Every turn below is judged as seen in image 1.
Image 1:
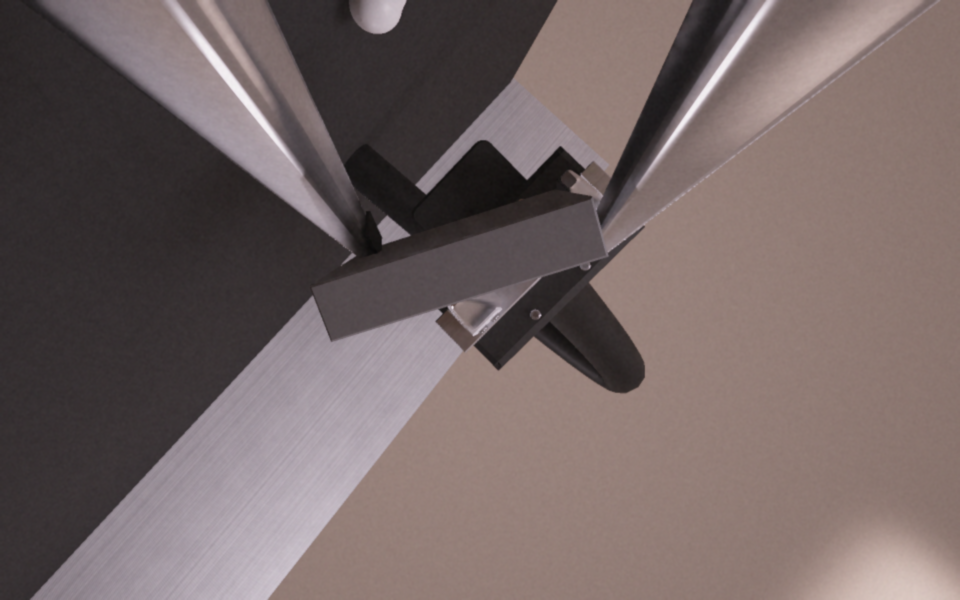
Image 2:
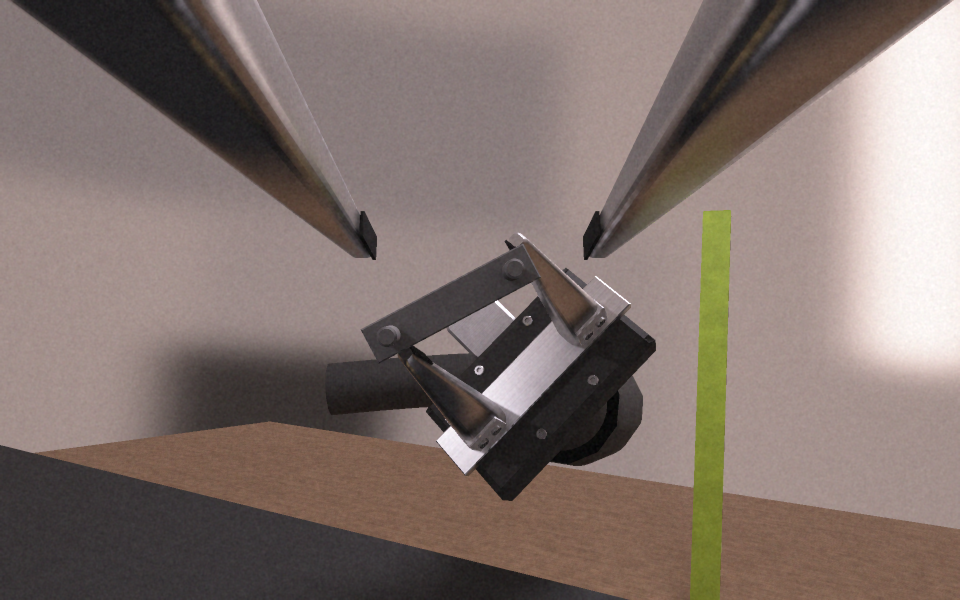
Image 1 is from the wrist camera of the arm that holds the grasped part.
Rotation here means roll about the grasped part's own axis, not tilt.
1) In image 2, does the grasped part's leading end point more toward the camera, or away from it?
toward
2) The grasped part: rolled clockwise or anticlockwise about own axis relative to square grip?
anticlockwise
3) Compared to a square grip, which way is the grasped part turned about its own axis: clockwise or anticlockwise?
anticlockwise
